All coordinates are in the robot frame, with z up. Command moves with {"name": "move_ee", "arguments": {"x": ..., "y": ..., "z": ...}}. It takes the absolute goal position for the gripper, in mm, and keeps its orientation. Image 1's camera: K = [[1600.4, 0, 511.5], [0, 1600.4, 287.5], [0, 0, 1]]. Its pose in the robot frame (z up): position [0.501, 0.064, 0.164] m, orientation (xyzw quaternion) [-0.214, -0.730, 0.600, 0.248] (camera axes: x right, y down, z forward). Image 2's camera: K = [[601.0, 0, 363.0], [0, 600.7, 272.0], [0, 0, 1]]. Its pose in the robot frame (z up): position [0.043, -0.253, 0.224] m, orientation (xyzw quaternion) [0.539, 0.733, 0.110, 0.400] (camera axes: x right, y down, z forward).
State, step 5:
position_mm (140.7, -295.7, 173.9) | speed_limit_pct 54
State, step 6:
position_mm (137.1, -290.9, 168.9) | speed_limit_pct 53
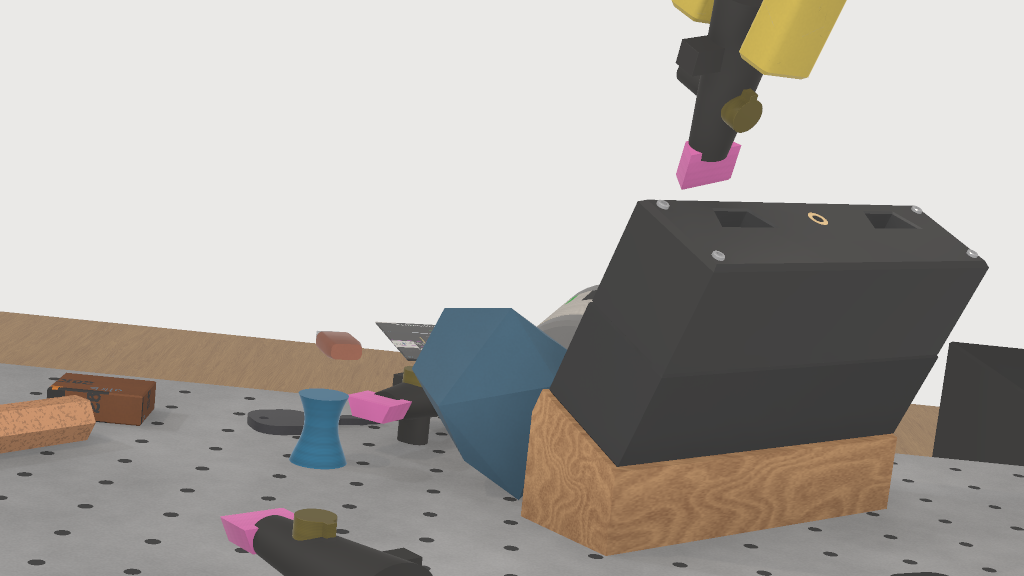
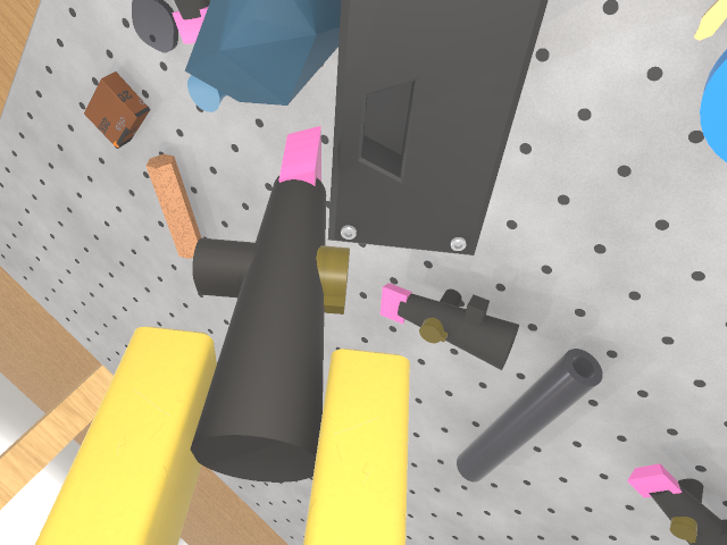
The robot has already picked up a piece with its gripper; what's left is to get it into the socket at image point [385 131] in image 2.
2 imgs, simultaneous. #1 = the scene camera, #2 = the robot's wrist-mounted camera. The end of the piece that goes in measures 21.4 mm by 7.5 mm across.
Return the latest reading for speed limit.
53%
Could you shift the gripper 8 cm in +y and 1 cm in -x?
{"name": "move_ee", "arguments": {"x": 127.1, "y": -210.9, "z": 168.9}}
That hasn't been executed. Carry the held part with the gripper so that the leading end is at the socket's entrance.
{"name": "move_ee", "arguments": {"x": 130.1, "y": -276.4, "z": 158.2}}
